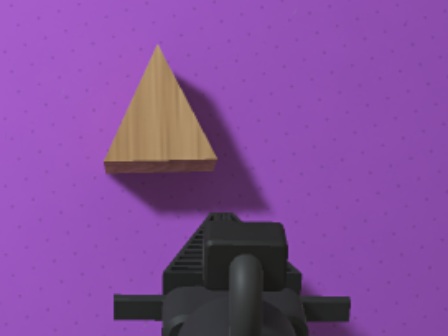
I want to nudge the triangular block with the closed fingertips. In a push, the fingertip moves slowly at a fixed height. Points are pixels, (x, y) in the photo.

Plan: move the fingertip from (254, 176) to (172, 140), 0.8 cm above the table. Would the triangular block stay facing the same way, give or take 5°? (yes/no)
no
